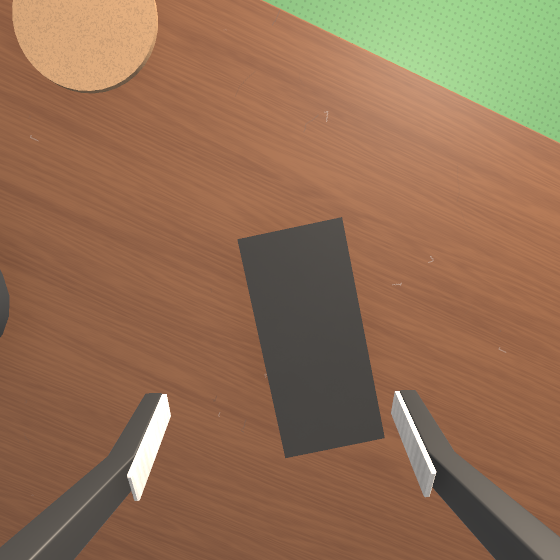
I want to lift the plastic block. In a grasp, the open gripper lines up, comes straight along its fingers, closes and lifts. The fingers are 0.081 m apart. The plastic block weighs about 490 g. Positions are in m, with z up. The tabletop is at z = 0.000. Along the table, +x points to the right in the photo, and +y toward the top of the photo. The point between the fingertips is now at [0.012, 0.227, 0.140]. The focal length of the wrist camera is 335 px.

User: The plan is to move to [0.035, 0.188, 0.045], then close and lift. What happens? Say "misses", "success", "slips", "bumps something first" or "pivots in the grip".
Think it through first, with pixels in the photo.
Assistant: Open fingertips: [253, 397] and [376, 396]
Their height above the table: 0.045 m
Way in: clear.
The fingers overlap it by 0.034 m from their tips.
Width at the pads: 0.060 m
Once gripped, the pads press on it about 5° from head-on.
Weight: about 490 g
Center of mass: [307, 326]
That's more twist than the pads can resist.
Answer: pivots in the grip

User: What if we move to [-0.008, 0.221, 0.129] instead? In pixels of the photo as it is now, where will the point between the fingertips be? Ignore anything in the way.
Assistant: [230, 406]

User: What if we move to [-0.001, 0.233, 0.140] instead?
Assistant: [245, 388]
